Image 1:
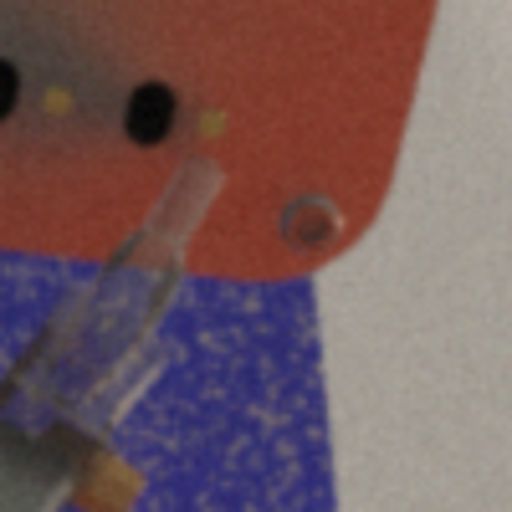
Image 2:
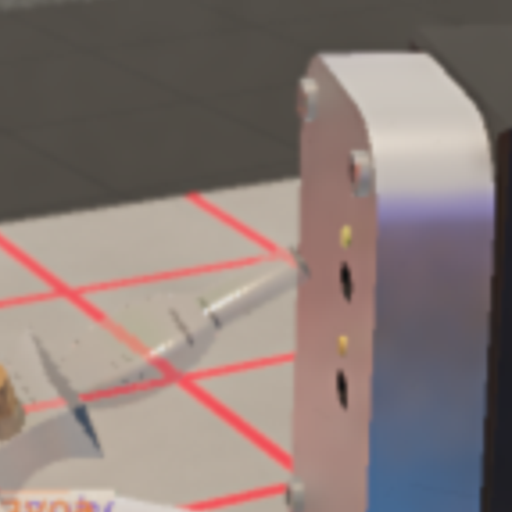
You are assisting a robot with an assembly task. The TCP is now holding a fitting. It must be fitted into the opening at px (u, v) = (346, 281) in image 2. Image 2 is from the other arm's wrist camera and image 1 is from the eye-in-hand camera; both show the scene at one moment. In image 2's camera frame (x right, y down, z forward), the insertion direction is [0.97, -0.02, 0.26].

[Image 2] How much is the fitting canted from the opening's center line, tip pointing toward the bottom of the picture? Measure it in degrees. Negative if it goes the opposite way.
-26
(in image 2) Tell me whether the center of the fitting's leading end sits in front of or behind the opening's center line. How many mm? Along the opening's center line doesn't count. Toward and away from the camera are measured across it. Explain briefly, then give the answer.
Image 2: tip at [299, 261], opening at [346, 281]
Image 1: tip at [197, 180], opening at [149, 113]
Let g be the gap along the axis, d the offset away from image 2's camera, and s the offset downward in image 2
s ≈ -2.2 mm
In image 2 it looks 4.5 mm out along the axis: 0.98 g + 0.21 d = 4.5
In image 1 it looks 5.5 mm out along the axis: 0.37 g - 0.92 d - 0.11 s = 5.5
Solving: g = 5.4 mm, d = -3.6 mm
Answer: 3.6 mm in front
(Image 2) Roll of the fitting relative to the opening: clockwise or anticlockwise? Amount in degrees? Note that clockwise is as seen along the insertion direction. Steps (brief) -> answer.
Across its tip, its midline runs from [288, 248] to [310, 273]
Matched to the opening, that would run from [290, 254] to [308, 267]
So it's rolled about 20° clockwise
Answer: 20° clockwise
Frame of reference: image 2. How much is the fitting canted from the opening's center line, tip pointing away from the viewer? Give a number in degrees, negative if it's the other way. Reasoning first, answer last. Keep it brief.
If it were straight, the fitting would be seen about 79° from end-on
It's seen about 76° from end-on
Its back end leans 79 - 76 = 3° toward the viewer, so its tip points away from the viewer
Answer: 3
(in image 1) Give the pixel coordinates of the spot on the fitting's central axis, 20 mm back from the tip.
[104, 332]
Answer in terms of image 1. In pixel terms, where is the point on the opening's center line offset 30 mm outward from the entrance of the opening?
[205, 290]
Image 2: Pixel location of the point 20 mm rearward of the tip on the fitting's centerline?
[119, 361]
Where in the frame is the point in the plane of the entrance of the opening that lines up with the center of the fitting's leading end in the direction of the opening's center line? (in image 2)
[352, 258]
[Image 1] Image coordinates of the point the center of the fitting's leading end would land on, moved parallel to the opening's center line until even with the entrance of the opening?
[187, 152]
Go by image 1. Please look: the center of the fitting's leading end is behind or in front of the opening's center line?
behind
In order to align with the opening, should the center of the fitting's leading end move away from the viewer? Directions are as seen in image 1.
no
